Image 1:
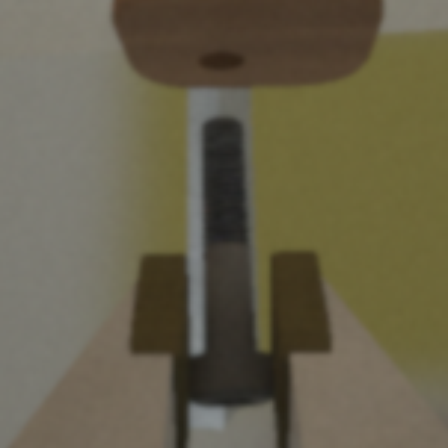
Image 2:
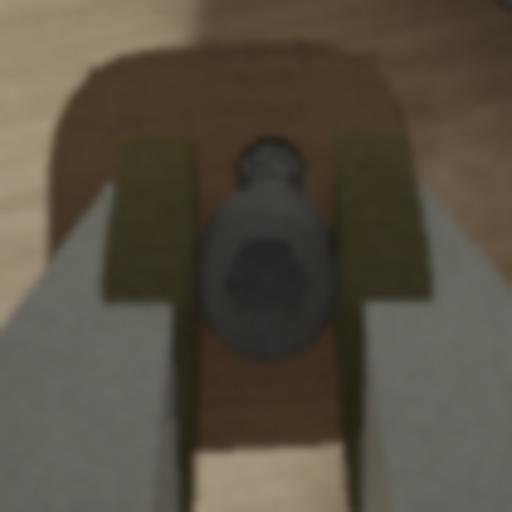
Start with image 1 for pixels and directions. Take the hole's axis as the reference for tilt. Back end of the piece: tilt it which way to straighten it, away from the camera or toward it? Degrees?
Away from the camera, 9°
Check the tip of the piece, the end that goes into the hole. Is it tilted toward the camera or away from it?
Away from it
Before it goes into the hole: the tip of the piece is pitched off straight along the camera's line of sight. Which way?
Away from the lens
